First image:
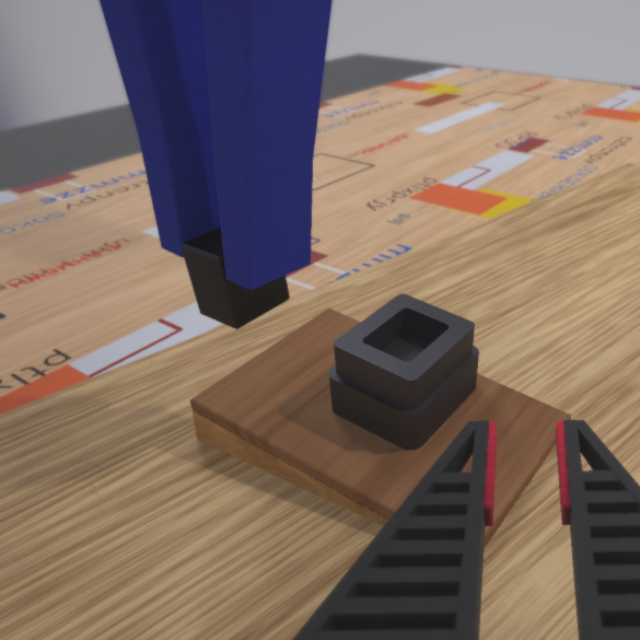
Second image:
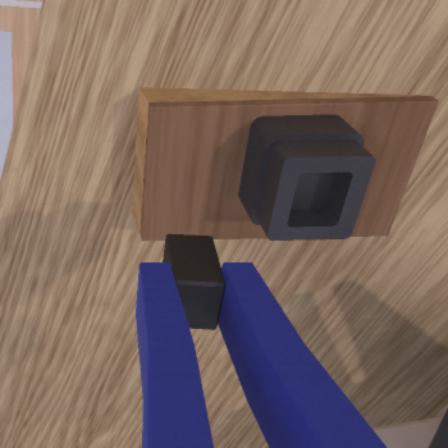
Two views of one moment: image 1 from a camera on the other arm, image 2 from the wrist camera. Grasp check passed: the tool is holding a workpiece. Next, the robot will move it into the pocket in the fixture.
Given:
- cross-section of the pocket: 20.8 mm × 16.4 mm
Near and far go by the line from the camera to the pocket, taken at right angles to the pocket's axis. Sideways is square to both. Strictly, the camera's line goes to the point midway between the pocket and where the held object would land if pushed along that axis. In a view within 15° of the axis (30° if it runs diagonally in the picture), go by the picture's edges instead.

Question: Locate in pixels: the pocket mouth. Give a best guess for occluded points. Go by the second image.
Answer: x=319, y=200
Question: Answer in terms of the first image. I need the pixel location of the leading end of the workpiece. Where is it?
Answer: x=246, y=307
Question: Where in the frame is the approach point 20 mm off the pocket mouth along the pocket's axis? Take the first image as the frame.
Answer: x=407, y=273
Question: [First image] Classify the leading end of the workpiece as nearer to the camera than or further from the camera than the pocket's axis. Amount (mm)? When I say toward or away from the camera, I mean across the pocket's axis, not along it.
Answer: Further, 14.9 mm
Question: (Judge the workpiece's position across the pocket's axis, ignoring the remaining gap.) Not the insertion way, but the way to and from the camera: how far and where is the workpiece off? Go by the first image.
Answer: 14.9 mm too far from the camera
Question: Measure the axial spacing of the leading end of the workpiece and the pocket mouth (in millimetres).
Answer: 2.8 mm
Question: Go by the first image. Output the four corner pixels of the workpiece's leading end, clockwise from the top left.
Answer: x=203, y=314, x=255, y=287, x=287, y=300, x=237, y=329
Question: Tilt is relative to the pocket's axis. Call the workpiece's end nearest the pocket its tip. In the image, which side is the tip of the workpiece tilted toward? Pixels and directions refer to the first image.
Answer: Right
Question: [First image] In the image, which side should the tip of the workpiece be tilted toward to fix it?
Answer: Left
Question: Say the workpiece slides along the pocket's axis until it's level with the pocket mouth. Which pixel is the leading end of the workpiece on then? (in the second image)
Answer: x=183, y=250
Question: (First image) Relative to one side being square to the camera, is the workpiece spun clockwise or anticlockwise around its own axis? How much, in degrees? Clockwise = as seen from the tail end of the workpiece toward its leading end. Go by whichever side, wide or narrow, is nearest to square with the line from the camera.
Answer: Anticlockwise, 35°
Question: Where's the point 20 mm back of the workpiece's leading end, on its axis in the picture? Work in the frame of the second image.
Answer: x=194, y=302
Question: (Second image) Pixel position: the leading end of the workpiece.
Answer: x=185, y=255
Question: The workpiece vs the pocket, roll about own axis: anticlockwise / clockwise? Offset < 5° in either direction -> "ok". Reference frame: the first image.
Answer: ok
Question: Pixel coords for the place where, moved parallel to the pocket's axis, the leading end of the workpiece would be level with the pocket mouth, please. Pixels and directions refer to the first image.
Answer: x=248, y=315
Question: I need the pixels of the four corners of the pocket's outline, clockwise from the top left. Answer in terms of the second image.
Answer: x=299, y=173, x=354, y=172, x=337, y=226, x=286, y=227
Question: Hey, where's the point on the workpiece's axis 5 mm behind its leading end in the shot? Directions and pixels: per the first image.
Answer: x=243, y=292
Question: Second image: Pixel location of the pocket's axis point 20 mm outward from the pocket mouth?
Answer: x=351, y=243
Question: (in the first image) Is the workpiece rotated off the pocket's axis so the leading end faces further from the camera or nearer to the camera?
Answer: Nearer
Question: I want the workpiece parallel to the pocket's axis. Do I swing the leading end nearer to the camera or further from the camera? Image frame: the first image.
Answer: Further
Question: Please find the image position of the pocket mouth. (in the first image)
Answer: x=406, y=333
